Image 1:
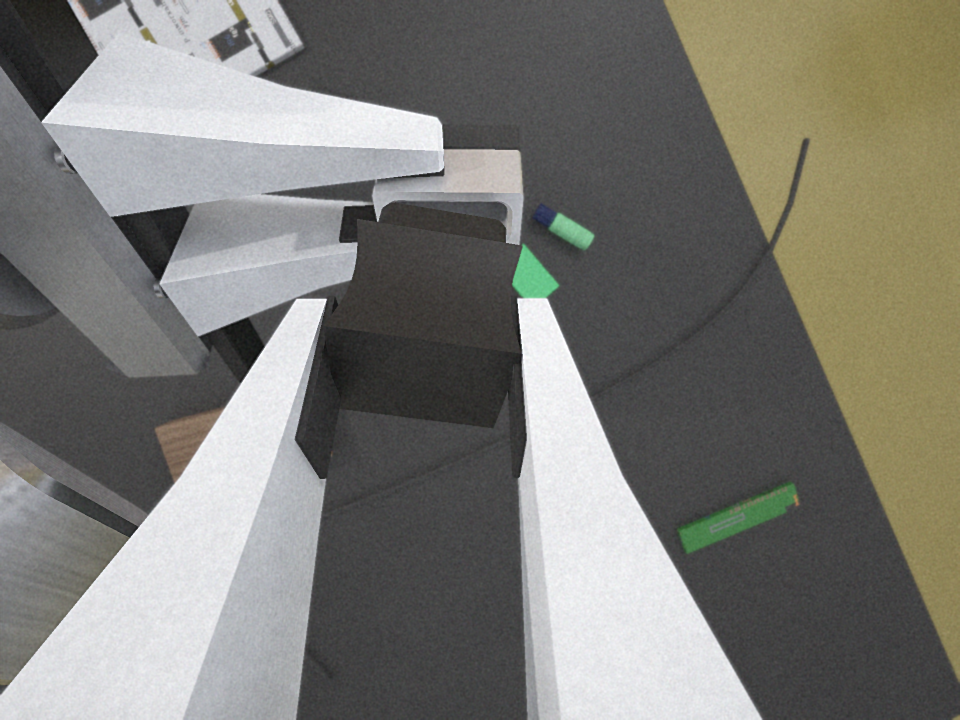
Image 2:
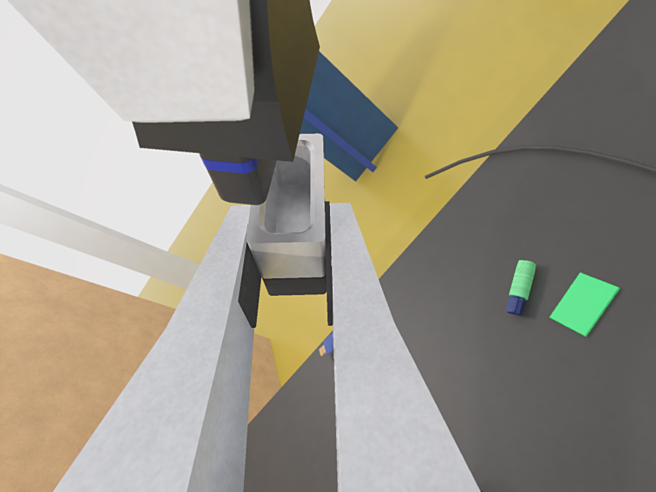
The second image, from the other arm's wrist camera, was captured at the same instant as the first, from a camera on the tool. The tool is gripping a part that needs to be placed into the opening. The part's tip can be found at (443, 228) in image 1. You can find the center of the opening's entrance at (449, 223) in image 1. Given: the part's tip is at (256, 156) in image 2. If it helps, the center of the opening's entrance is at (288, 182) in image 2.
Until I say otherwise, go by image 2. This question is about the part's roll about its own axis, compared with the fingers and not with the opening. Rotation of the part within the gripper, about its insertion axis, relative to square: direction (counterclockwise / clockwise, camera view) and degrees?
clockwise, 8°

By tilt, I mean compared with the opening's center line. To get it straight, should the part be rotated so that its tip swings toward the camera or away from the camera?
Toward the camera

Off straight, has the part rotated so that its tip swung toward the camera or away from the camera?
Away from the camera

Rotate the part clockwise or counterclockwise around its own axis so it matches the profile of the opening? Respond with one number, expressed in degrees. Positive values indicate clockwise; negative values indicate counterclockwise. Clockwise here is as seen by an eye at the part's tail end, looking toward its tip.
-9

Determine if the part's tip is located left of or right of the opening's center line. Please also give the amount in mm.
left, 5.4 mm

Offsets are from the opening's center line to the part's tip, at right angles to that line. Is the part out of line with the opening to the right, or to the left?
left

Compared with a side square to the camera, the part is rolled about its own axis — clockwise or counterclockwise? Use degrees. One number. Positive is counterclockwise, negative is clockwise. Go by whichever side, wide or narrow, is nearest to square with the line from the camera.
-24
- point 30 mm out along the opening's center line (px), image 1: (441, 329)
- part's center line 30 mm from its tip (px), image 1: (425, 347)
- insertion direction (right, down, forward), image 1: [0.01, -0.81, 0.59]
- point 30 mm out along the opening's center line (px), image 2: (265, 42)
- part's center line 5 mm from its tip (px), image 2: (251, 137)
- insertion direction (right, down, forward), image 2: [0.01, 0.52, 0.85]
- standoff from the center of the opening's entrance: 8.2 mm
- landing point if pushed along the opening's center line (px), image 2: (264, 184)
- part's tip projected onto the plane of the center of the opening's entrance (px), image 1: (446, 202)

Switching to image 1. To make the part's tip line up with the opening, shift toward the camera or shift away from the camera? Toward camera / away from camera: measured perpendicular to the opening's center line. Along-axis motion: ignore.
away

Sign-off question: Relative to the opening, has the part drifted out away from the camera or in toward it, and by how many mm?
In toward the camera, 5.3 mm
